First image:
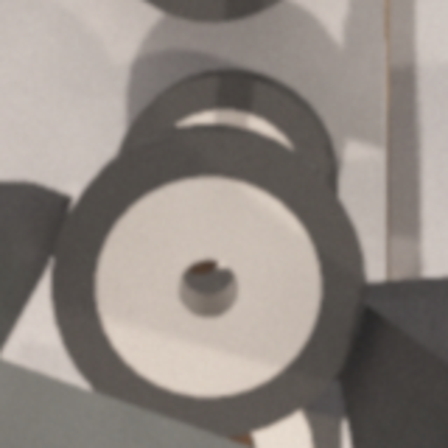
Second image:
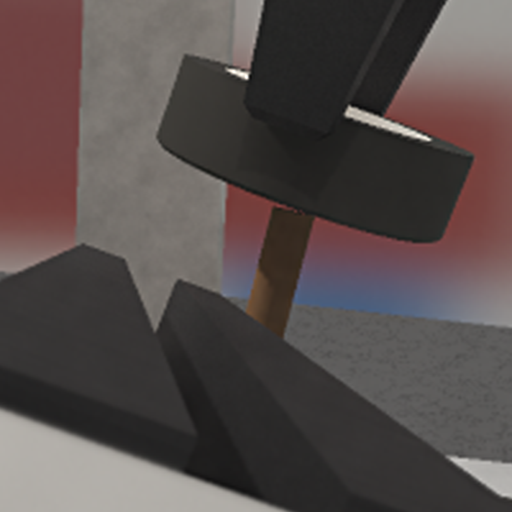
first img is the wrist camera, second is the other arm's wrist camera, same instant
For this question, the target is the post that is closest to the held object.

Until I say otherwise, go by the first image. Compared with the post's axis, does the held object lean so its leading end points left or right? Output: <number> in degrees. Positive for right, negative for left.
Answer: -4

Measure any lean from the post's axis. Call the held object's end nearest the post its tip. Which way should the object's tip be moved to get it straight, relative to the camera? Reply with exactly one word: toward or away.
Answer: toward

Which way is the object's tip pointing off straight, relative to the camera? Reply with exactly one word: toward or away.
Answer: away

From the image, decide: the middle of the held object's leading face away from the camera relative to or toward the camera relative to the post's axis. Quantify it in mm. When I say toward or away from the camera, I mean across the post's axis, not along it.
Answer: away, 0.3 mm

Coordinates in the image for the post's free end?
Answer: (199, 254)

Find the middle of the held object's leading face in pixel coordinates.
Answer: (208, 267)

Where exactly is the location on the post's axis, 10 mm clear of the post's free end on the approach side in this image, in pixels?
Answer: (192, 272)

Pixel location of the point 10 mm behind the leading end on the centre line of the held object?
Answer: (208, 281)

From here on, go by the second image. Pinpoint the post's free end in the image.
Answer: (293, 211)

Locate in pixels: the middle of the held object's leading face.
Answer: (296, 188)

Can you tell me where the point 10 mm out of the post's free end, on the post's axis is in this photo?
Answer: (308, 153)

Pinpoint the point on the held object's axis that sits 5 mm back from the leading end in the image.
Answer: (306, 159)

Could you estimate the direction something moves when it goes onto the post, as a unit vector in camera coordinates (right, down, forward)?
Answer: [-0.23, 0.97, 0.11]

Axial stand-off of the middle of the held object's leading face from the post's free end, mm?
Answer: 4.0 mm

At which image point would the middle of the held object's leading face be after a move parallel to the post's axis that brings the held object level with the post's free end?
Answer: (290, 211)

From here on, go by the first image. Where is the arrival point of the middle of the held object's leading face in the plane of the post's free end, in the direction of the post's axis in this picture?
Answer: (210, 260)

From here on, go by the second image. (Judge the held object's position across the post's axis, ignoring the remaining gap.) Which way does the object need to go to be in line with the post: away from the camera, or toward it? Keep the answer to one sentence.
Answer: It needs to go away from the camera.

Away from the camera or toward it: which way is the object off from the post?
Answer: toward
